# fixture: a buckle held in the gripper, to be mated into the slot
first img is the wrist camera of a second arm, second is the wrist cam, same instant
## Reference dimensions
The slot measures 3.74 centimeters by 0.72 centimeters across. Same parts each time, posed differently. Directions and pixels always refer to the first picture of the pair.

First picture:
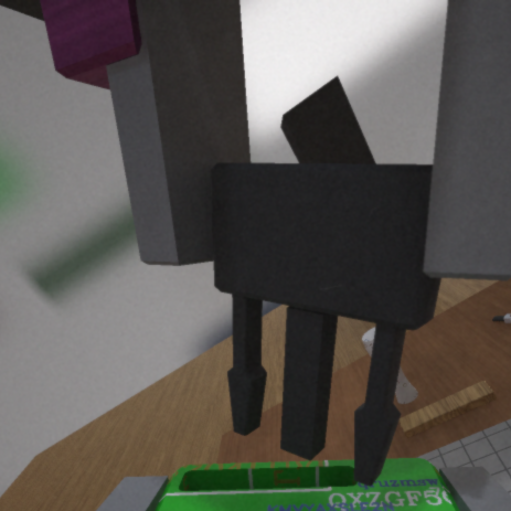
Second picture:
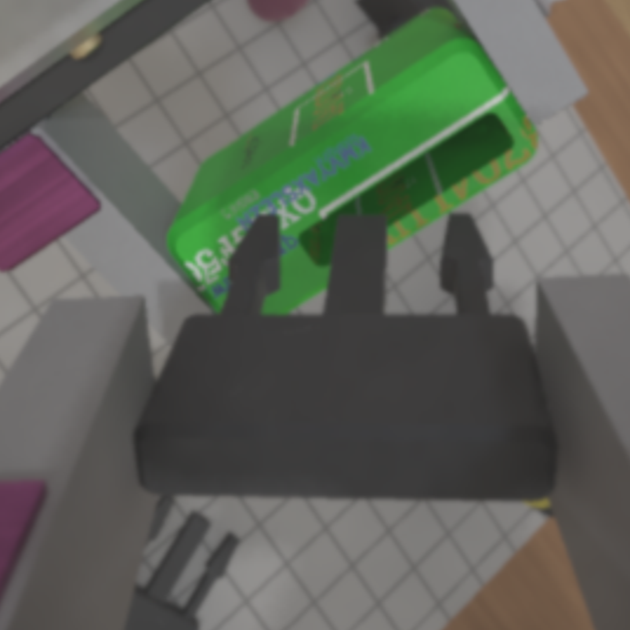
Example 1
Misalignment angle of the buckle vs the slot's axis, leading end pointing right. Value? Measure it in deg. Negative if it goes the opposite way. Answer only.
-5

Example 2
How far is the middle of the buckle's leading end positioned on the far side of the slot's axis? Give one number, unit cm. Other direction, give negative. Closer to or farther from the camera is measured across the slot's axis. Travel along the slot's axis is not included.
-0.1

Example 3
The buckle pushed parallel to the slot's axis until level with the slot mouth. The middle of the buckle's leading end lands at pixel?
(303, 479)

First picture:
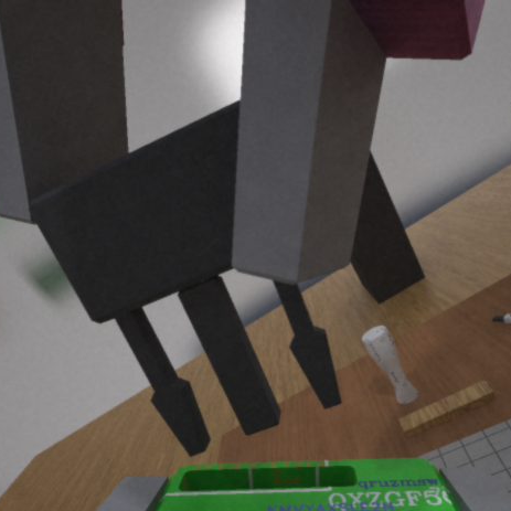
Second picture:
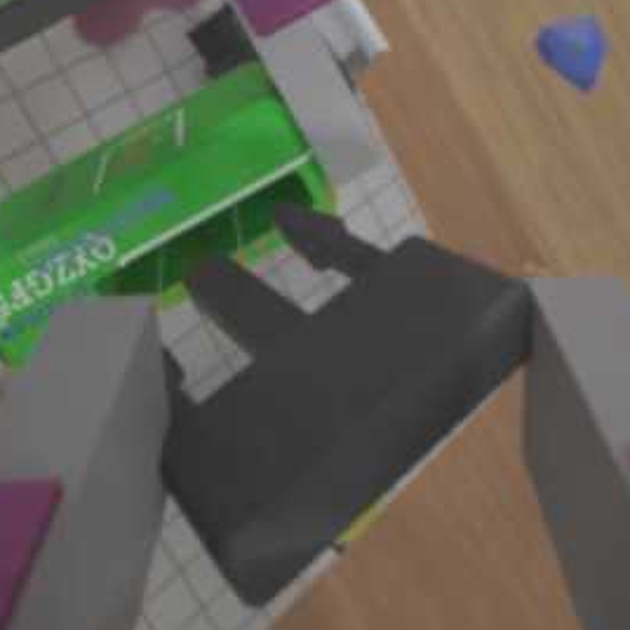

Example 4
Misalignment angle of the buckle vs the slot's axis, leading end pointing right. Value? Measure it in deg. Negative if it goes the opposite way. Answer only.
19

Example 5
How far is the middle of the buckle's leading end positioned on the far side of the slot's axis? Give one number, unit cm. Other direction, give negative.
0.0

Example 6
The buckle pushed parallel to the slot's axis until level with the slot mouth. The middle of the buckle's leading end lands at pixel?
(268, 477)

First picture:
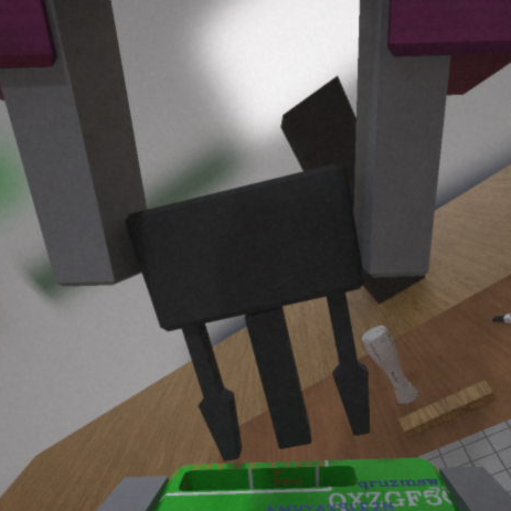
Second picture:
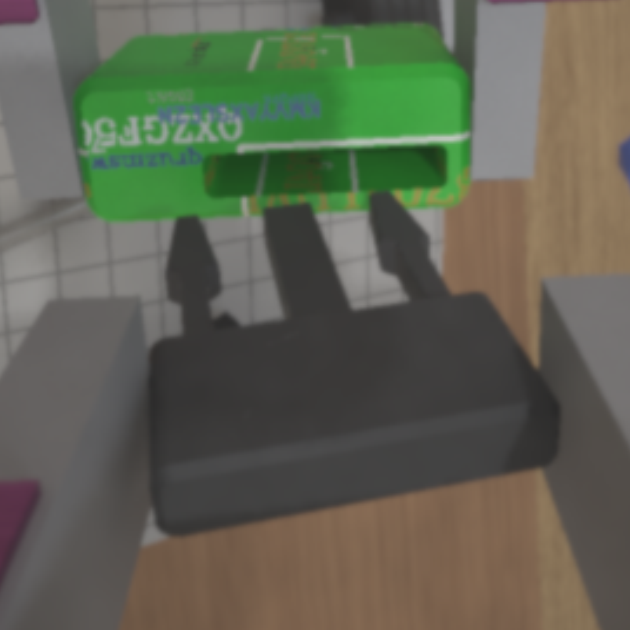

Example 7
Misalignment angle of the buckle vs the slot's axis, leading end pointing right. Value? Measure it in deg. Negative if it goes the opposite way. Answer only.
10

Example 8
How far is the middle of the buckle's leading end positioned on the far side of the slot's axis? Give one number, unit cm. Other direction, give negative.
0.5

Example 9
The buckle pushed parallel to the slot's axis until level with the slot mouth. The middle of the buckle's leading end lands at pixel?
(296, 462)

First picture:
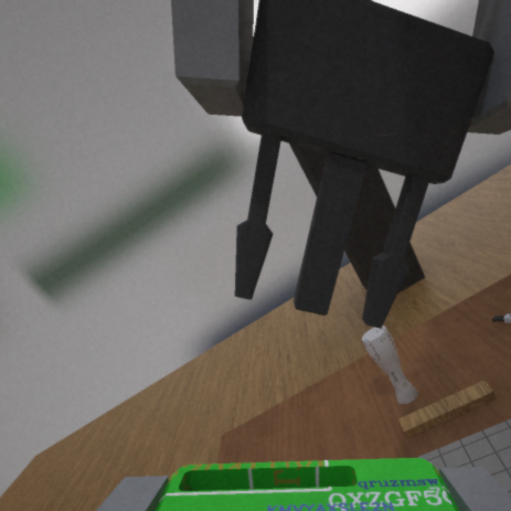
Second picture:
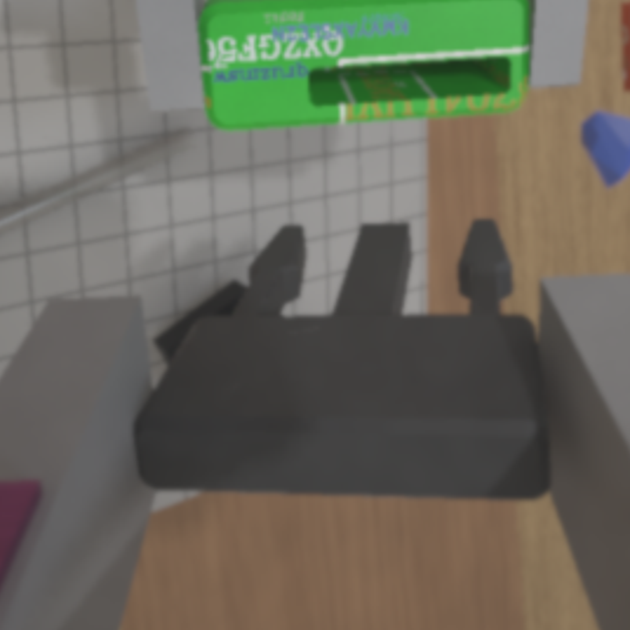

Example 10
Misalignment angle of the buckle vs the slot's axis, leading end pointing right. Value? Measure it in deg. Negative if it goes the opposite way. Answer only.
-15

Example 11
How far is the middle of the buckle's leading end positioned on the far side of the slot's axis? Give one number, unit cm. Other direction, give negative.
1.6

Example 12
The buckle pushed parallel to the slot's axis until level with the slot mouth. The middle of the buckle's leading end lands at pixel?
(311, 436)

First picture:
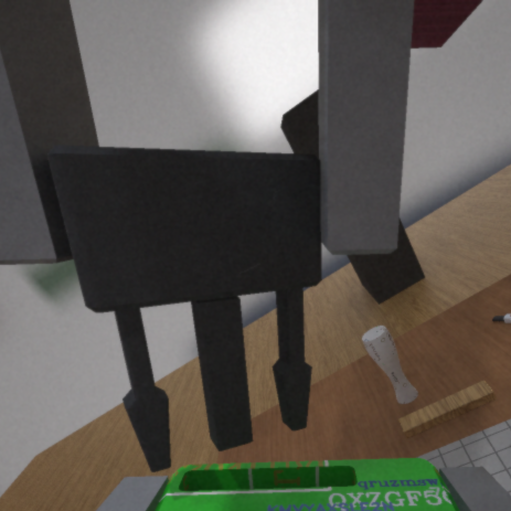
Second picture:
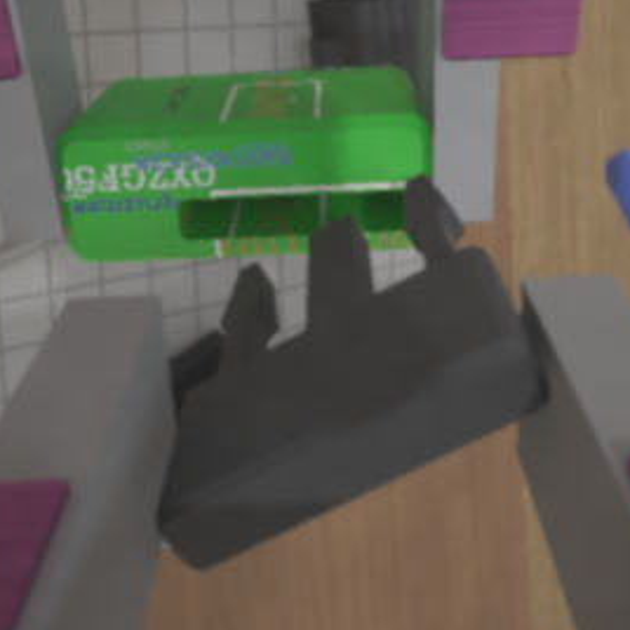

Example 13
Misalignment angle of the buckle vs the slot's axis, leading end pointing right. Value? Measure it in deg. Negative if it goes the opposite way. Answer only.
0

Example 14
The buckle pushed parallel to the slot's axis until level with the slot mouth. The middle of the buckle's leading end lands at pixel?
(236, 479)

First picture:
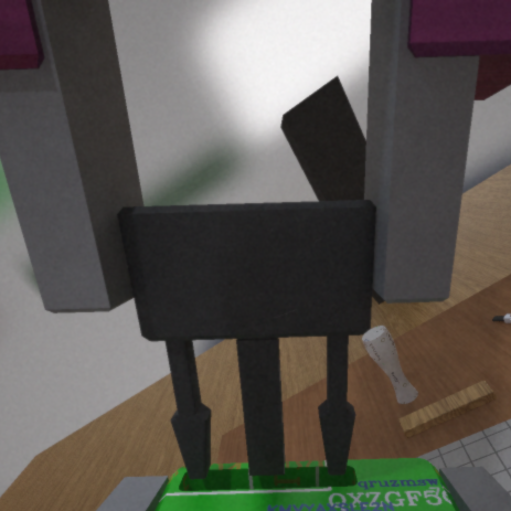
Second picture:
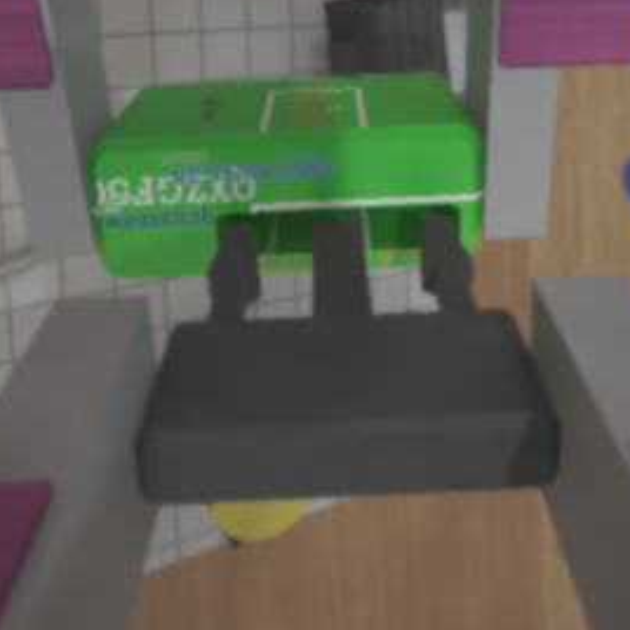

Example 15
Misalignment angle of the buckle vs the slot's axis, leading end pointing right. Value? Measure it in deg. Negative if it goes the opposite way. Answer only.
0

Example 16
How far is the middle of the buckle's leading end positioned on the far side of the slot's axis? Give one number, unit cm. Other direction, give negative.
0.0

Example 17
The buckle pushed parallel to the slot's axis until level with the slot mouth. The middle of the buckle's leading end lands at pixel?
(268, 477)
